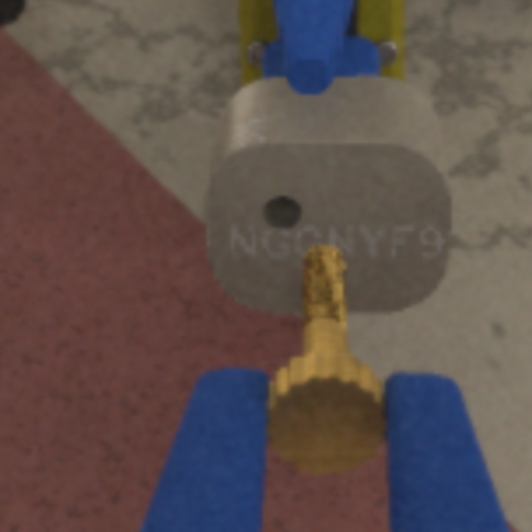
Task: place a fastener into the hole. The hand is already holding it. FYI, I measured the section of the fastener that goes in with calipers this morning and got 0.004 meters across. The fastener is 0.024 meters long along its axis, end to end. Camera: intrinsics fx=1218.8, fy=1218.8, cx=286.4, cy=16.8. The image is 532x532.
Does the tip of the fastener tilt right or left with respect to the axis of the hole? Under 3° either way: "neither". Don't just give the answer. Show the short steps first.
Tip at (323, 261)
20 mm back along its center line: (325, 395)
If it were straight, that would be at (320, 402)
The difference has a component of 4.9 px right
At about 12.37 px/mm, that's 4.9 / 12.37 = 0.4 mm
Its tail end leans asin(0.4 / 20) = 1° that way, so its tip points left
=> neither
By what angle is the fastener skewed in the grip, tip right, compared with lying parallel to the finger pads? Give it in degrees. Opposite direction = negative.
-1
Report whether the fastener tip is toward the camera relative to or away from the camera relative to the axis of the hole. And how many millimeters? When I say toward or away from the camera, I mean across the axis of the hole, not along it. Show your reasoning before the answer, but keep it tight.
Tip at (323, 261), hole at (282, 213)
Gap along the axis ≈ 16.6 mm
Pushed straight in, it lands at (324, 173)
Its miss has a component of 41.7 px toward the camera
Scale that way ≈ 7.89 px/mm
Offset = 41.7 / 7.89 = 5.3 mm
=> Toward, 5.3 mm
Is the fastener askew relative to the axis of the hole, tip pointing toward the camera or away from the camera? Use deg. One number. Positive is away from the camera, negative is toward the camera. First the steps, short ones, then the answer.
If it were straight, the fastener would be seen about 34° from end-on
It's seen about 32° from end-on
Its tail end leans 34 - 32 = 2° toward the camera, so its tip points away from the camera
=> 2
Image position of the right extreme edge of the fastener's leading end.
(343, 262)
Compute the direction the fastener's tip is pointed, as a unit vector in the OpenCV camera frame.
[0.02, -0.36, 0.93]
